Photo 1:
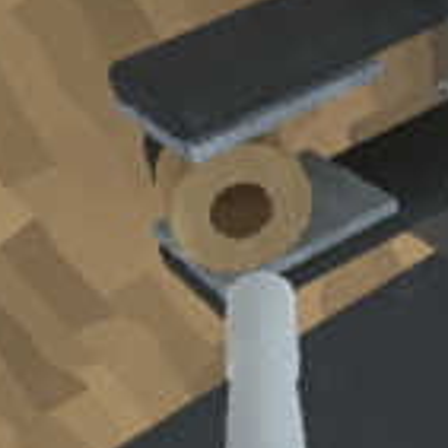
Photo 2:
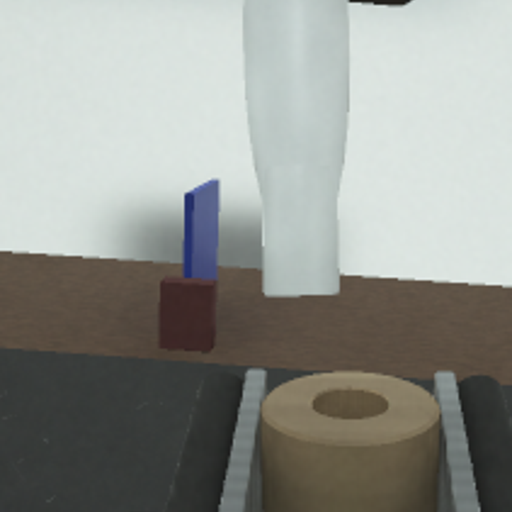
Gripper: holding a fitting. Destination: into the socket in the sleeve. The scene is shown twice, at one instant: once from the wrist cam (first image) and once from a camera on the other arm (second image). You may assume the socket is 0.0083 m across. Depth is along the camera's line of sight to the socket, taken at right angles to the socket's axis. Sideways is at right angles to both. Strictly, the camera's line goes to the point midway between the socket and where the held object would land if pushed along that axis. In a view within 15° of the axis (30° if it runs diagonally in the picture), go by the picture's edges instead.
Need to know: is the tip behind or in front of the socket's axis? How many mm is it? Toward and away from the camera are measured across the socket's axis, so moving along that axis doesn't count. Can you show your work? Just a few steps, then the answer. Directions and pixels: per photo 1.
Photo 1: tip at [260, 296], socket at [241, 212]
Photo 2: tip at [301, 294], socket at [350, 402]
Let g be the gap along the axis, d the offset away from photo 1's camera, and s the offset to the right in photo 1
s ≈ -2.1 mm
In photo 1 it looks 10.3 mm out along the axis: 0.54 g + 0.84 d + 0.01 s = 10.3
In photo 2 it looks 11.0 mm out along the axis: 0.92 g - 0.06 d - 0.38 s = 11.0
Solving: g = 11.4 mm, d = 5.0 mm
Answer: 5.0 mm behind

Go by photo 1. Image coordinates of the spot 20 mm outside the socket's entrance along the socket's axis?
[282, 299]

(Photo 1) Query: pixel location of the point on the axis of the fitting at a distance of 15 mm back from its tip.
[263, 381]

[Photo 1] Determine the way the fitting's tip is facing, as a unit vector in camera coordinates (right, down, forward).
[0.02, -0.63, 0.78]

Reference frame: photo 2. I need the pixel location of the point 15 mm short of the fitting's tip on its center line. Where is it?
[298, 154]

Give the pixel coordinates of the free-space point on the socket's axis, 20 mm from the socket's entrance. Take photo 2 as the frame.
[351, 216]

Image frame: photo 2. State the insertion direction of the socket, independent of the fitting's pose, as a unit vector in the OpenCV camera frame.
[0.00, 0.99, 0.16]

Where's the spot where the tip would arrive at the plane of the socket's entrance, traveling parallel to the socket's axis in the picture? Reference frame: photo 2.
[302, 396]

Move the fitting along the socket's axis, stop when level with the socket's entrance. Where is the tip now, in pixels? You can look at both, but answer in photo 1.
[239, 247]

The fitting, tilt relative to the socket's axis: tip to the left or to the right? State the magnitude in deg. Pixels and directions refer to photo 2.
1 degree right
